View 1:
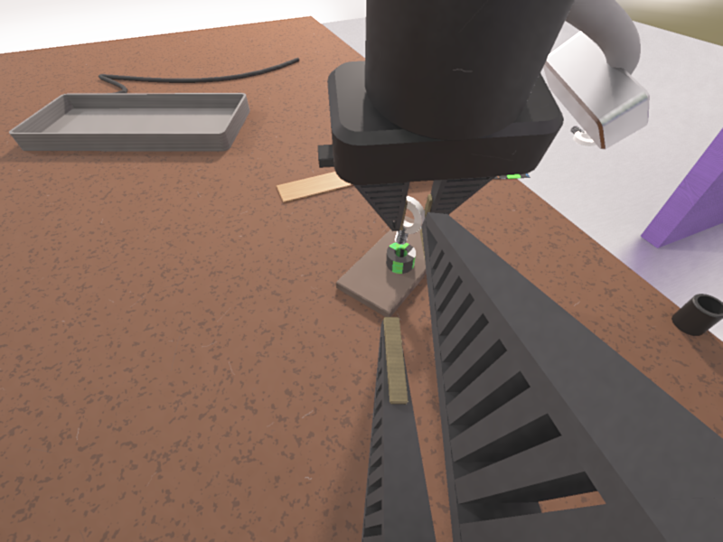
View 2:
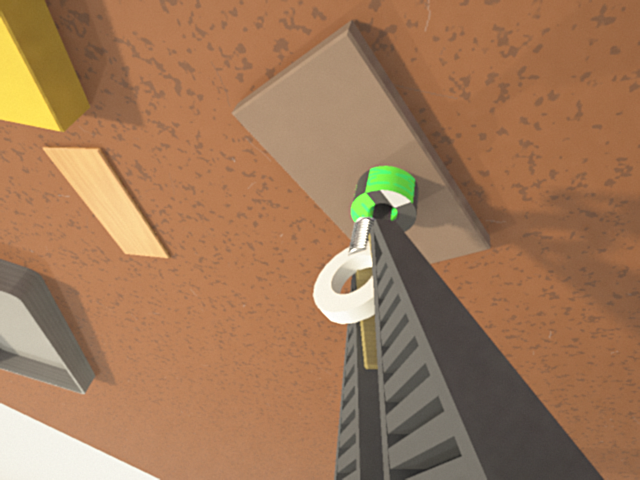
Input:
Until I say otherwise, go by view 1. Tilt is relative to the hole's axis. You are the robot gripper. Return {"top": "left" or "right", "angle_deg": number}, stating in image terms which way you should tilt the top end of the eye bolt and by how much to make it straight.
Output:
{"top": "left", "angle_deg": 8}
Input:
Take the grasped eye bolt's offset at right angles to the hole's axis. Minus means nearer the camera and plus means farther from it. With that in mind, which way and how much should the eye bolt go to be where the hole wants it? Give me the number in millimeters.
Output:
-4.1 mm
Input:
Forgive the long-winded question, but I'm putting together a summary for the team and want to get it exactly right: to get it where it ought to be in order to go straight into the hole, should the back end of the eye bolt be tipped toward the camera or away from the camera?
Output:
Toward
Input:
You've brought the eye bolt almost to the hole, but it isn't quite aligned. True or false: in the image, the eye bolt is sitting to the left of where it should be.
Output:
True
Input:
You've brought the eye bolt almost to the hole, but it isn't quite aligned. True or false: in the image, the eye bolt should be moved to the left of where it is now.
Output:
False
